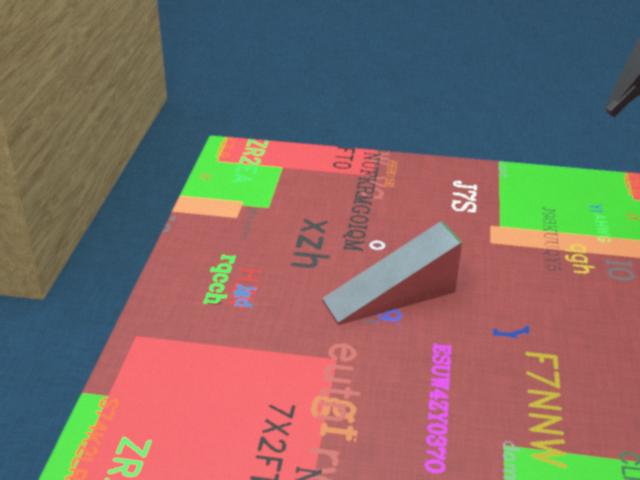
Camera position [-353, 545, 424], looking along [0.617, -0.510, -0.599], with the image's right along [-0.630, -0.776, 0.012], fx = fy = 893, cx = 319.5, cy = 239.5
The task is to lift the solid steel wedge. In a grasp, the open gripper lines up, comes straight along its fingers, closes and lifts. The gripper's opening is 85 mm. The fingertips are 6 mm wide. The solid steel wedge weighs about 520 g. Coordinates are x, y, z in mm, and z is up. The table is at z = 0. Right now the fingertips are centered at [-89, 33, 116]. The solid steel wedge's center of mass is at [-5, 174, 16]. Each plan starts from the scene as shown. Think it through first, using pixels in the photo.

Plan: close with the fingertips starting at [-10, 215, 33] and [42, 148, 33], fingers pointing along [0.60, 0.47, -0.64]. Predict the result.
Open fingertips: [372, 283] and [391, 214]
Their height above the table: 33 mm
Way in: clear.
Between the pads: nothing. They close 5 mm to the side of it.
Answer: The fingers miss it, and close on air.

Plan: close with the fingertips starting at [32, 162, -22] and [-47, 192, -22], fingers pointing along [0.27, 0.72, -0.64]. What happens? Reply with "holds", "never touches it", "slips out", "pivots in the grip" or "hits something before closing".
Open fingertips: [383, 283] and [427, 356]
Their height above the table: -22 mm
Way in: a finger hits the table at [420, 250].
Answer: hits something before closing

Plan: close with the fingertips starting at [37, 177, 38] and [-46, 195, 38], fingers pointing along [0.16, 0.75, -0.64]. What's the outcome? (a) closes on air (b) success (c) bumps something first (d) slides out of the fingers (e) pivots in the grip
Open fingertips: [368, 226] and [430, 293]
Their height above the table: 38 mm
Way in: clear.
Between the pads: nothing. They close 8 mm to the side of it.
Answer: a
